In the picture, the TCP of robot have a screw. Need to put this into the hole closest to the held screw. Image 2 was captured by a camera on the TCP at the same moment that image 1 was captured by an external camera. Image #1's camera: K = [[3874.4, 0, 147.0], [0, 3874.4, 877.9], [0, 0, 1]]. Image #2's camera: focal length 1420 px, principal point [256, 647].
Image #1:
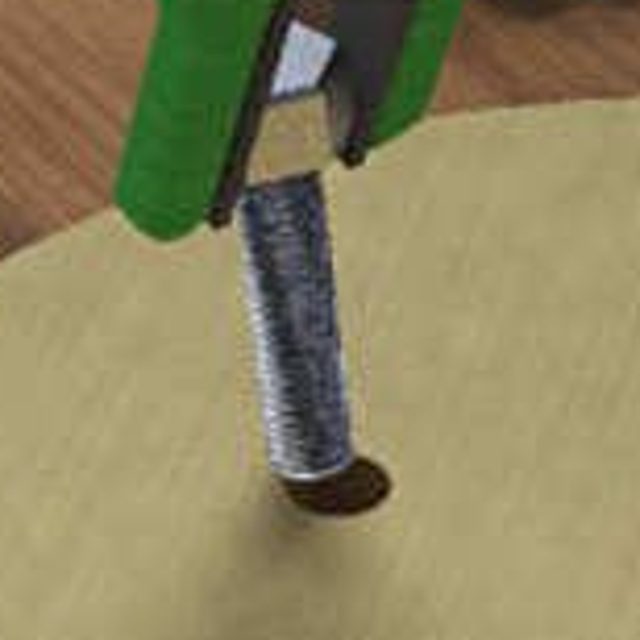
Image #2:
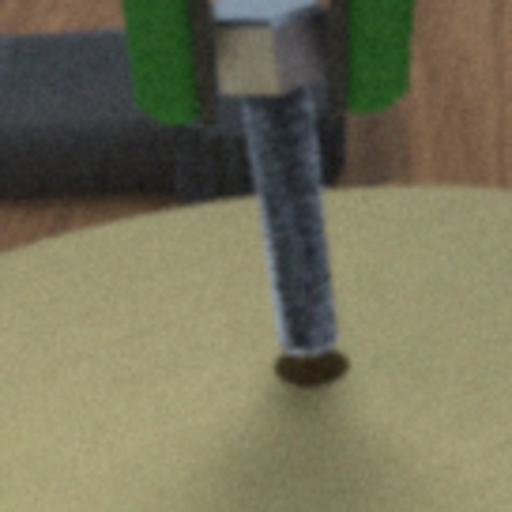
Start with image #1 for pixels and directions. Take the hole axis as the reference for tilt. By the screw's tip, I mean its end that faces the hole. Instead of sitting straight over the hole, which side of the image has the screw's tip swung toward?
Right
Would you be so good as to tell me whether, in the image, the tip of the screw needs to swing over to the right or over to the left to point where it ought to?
It needs to swing 6° over to the left.
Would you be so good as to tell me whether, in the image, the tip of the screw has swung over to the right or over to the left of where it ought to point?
It has swung 6° over to the right.
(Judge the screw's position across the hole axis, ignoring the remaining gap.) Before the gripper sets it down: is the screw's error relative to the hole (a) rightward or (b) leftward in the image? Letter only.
b
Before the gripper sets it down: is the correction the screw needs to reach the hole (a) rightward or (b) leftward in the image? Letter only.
a
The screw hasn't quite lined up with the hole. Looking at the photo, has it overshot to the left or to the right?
It has overshot to the left.
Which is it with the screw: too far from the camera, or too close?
Too far from the camera, 2.0 mm.
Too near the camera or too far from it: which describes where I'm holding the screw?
Too far from it.
